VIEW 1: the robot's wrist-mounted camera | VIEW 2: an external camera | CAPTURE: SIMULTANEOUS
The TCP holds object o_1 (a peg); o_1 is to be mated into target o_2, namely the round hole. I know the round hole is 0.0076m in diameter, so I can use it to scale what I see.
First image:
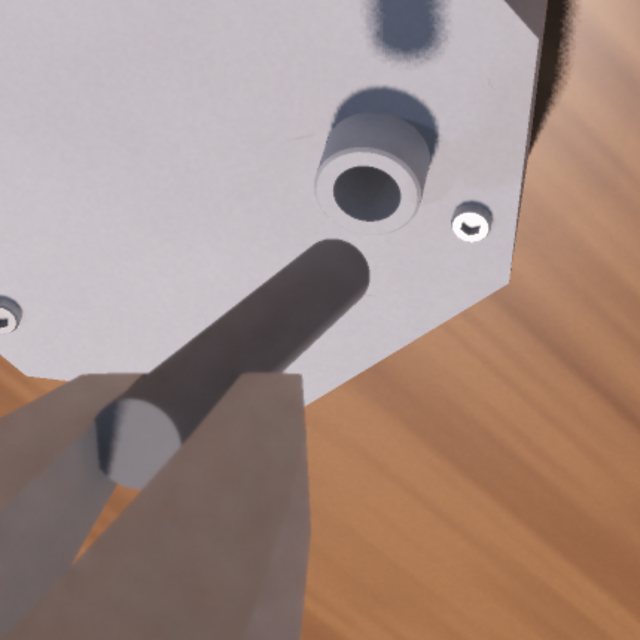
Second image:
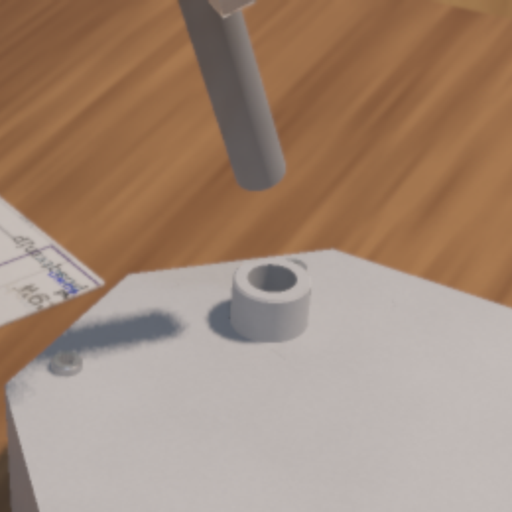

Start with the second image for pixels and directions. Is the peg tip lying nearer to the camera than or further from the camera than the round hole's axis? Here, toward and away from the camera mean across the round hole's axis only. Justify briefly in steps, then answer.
The second image: tip at [260, 172], round hole at [272, 278]
The first image: tip at [335, 273], round hole at [367, 194]
Let g be the gap along the axis, d the offset away from the second image's camera, and s the offset to the right in the second image
s ≈ -2.8 mm
In the second image it looks 15.0 mm out along the axis: 0.83 g + 0.56 d = 15.0
In the first image it looks -0.9 mm across the axis (right is positive): 0.99 d - 0.16 s = -0.9
Solving: g = 19.0 mm, d = -1.4 mm
Answer: nearer

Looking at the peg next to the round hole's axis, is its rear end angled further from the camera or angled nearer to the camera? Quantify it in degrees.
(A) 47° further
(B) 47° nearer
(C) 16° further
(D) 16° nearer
D

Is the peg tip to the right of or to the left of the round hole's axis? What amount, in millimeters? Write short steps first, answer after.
Tip at [260, 172], round hole at [272, 278]
Gap along the axis ≈ 19.0 mm
Pushed straight in, it lands at [253, 282]
Its miss has a component of 18.7 px to the left
Scale that way ≈ 6.6 px/mm
Offset = 18.7 / 6.6 = 2.8 mm
Answer: left, 2.8 mm

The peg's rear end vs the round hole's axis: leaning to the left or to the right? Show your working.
Tip at [260, 172]
20 mm back along its center line: [229, 69]
If it were straight, that would be at [269, 42]
The difference has a component of 37.9 px to the left
At about 7.43 px/mm, that's 37.9 / 7.43 = 5.1 mm
Its rear end leans asin(5.1 / 20) = 15° that way, so its tip points to the right
Answer: left
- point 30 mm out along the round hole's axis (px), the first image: [318, 366]
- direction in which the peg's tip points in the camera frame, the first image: [0.12, -0.23, 0.97]
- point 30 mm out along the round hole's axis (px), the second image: [286, 99]
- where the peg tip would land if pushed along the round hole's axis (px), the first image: [364, 170]
